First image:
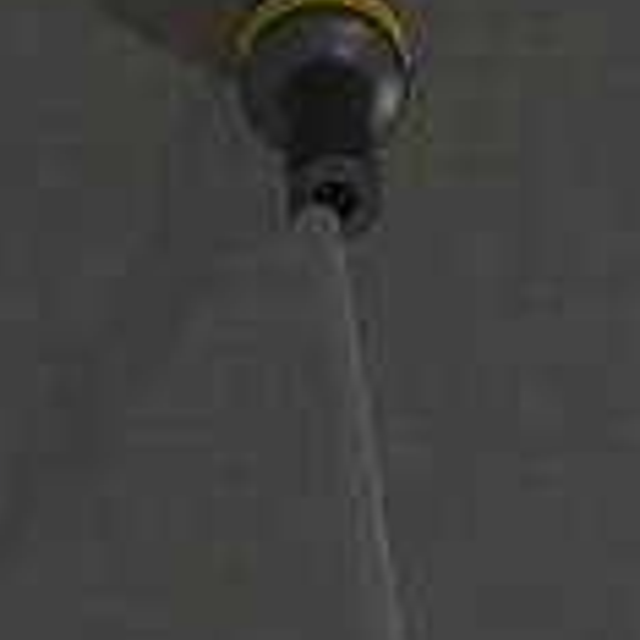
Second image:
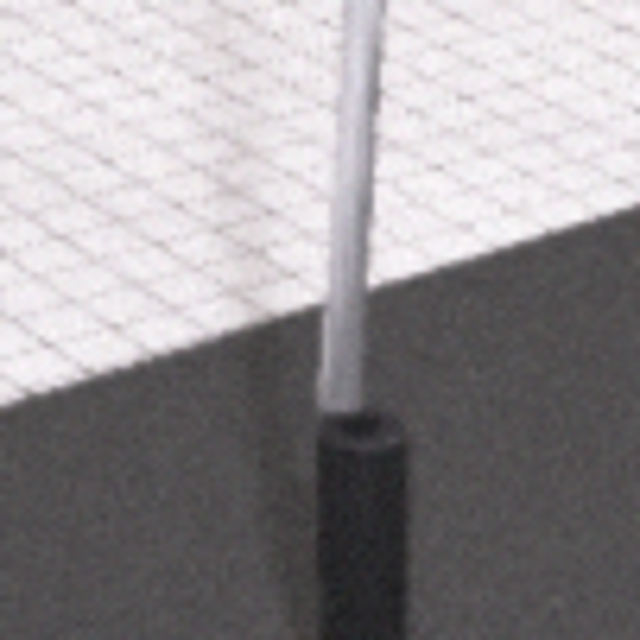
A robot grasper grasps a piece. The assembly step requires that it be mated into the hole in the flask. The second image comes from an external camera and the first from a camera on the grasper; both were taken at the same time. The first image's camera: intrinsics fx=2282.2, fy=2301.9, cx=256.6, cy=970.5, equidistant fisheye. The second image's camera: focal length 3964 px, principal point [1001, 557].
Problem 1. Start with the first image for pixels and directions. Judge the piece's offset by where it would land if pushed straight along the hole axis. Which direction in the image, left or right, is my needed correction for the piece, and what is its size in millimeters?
Right, 2.1 mm
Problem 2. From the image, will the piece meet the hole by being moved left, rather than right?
No
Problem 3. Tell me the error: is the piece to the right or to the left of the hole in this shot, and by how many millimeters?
To the left, 2.1 millimeters
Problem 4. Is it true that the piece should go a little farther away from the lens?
No
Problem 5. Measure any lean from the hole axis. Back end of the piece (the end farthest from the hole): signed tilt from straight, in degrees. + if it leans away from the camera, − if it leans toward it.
-4°
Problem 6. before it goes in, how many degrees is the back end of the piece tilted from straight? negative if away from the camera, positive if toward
+4°
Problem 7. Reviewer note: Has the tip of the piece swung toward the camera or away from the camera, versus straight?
The tip has swung 4° away from the camera.
